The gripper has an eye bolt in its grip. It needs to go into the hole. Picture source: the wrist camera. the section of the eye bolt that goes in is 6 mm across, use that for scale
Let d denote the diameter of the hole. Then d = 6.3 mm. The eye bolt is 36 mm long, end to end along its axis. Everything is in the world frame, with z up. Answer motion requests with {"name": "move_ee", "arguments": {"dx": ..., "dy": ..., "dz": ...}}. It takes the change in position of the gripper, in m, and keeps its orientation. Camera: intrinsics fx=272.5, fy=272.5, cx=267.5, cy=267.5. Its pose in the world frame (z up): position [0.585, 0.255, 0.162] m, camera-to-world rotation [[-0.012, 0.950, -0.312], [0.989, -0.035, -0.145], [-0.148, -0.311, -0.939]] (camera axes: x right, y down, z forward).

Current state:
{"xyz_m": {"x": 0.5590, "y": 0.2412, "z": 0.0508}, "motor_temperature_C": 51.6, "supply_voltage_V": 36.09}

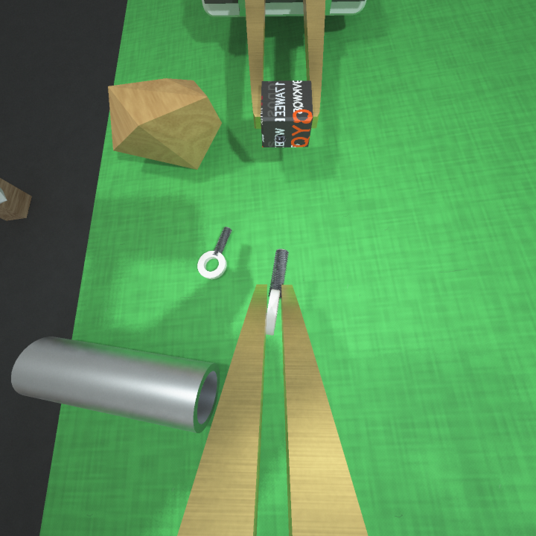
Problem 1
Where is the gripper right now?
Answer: {"x": 0.5590, "y": 0.2412, "z": 0.0508}
